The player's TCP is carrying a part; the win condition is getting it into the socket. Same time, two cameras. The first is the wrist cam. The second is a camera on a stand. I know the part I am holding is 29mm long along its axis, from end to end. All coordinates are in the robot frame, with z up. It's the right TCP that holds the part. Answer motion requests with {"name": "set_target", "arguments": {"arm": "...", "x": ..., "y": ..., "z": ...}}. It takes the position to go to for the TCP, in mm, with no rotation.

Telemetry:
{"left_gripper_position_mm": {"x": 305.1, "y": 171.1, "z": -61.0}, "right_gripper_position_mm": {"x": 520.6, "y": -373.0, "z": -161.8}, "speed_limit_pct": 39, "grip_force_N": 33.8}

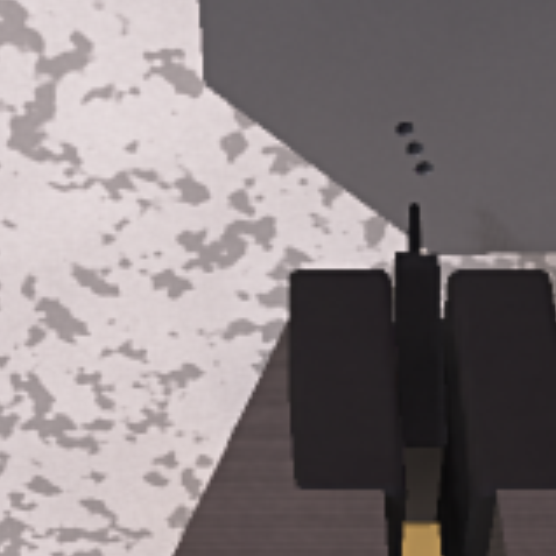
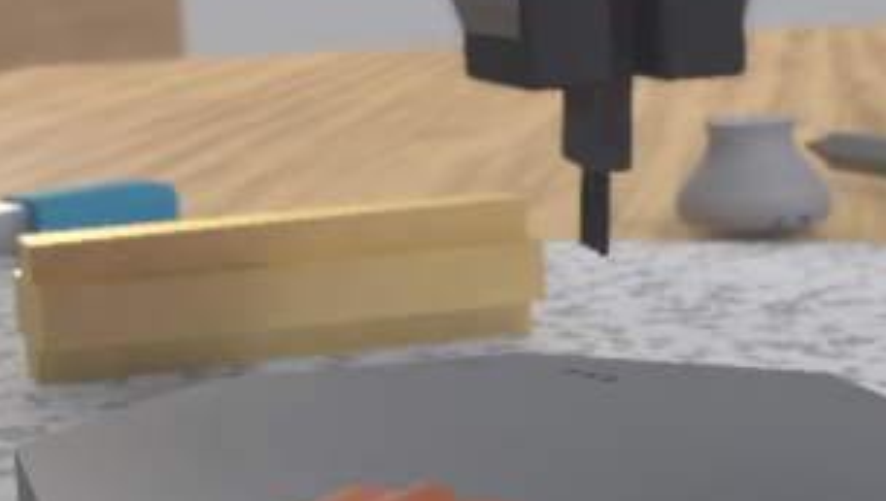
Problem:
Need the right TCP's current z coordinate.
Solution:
-161.8
